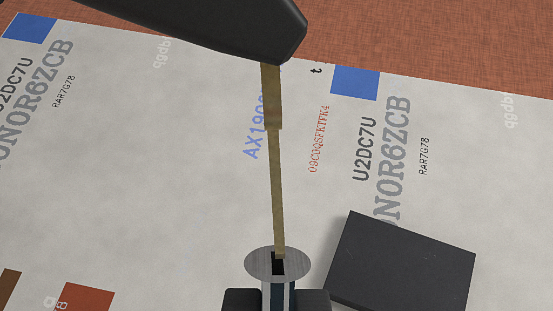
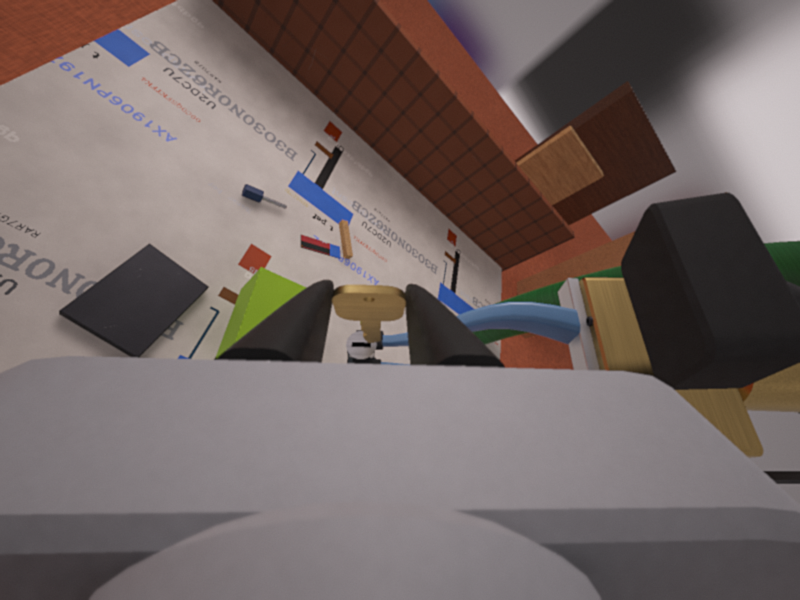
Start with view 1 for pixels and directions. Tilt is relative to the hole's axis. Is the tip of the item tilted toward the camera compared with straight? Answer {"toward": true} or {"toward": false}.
{"toward": true}
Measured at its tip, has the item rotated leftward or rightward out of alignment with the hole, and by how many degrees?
Rightward, 4.0°
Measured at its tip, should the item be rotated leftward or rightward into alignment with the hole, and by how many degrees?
Leftward, 4.0°
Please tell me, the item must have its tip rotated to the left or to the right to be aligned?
To the left.
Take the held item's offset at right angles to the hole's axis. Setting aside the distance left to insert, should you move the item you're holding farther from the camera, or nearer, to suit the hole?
Farther
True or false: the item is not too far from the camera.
True
